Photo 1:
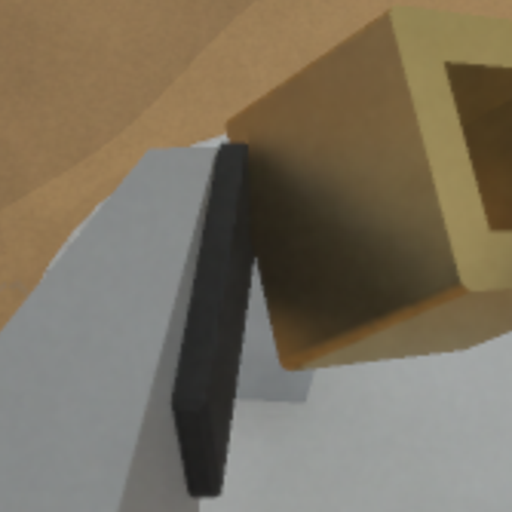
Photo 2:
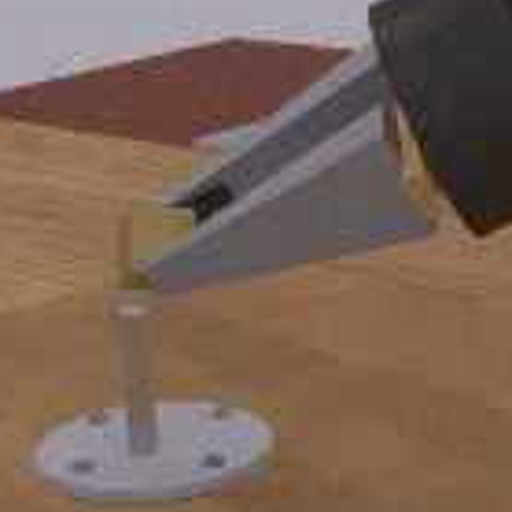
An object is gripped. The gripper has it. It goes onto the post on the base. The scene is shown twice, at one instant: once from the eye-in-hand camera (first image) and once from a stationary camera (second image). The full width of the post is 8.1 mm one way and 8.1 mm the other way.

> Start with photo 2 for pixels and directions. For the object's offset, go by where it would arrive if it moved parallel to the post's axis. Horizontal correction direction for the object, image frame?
left
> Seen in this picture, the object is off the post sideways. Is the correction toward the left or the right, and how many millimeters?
Toward the left, 7.3 mm
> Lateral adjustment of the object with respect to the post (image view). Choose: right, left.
Left
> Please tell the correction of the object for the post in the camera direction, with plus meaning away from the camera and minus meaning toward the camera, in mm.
-2.1 mm
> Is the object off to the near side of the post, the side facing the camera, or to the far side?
far
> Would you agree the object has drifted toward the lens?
No
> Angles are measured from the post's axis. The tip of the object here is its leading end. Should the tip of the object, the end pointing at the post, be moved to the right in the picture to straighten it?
Yes
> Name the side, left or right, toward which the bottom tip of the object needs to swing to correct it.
right
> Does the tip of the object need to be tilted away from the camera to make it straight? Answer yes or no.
yes
